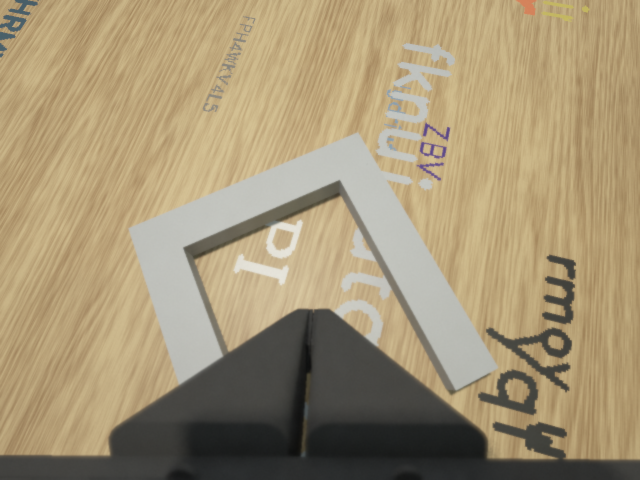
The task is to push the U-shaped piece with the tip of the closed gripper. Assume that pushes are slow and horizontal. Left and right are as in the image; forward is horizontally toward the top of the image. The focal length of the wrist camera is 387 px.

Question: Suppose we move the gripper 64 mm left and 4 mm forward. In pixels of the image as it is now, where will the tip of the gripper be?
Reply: (141, 310)

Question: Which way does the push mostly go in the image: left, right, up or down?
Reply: left

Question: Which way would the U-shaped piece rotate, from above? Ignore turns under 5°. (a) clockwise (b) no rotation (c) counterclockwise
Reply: a

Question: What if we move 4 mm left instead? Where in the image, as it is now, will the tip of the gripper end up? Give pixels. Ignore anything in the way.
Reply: (302, 321)
